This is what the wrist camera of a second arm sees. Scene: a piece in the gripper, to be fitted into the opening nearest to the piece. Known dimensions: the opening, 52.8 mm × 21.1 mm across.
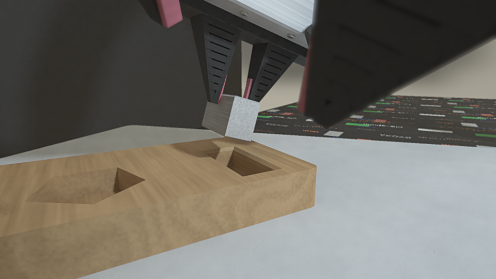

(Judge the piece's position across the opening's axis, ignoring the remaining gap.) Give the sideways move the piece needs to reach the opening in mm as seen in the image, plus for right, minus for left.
+8.6 mm
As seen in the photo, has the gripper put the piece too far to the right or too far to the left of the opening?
It has put it too far to the left.
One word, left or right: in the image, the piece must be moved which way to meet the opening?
right
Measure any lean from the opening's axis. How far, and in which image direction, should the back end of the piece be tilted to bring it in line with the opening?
15.1° to the left
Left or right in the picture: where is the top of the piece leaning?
Right
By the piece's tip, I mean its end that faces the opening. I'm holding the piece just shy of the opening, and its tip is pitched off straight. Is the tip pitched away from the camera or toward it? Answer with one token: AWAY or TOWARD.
TOWARD
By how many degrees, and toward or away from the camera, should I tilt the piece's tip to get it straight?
7.9 degrees, away from the camera.
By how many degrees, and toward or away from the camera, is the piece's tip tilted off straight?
7.9 degrees, toward the camera.
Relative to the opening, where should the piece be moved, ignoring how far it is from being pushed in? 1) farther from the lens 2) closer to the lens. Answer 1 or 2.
2
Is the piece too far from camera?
Yes
